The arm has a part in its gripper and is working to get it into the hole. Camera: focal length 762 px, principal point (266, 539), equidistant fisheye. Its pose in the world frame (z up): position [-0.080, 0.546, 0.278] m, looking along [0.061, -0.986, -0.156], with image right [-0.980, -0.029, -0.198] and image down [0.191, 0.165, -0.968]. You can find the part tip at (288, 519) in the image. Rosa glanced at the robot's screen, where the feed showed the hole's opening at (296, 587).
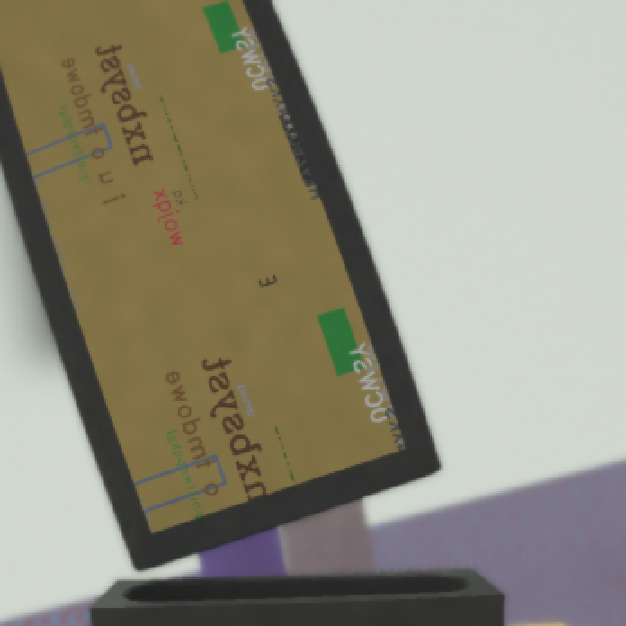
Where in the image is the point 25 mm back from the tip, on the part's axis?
(234, 359)
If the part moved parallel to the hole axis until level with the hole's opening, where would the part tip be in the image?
(289, 578)
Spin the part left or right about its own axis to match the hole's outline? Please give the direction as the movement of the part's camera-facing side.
left
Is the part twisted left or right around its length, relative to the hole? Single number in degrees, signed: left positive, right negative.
-2
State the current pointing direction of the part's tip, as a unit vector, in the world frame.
[-0.13, 0.00, -0.99]
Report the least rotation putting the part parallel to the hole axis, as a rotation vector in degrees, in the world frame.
[0, -17, 0]
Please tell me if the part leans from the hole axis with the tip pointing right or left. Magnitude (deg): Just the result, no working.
right, 17°
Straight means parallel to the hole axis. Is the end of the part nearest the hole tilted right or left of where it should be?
right
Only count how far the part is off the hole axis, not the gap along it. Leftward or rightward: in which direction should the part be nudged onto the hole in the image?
Rightward
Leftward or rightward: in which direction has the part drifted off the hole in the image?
Leftward
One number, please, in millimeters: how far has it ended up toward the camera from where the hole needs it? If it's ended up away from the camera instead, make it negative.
-6.3 mm
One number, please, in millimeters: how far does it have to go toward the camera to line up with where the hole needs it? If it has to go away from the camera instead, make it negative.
+6.3 mm
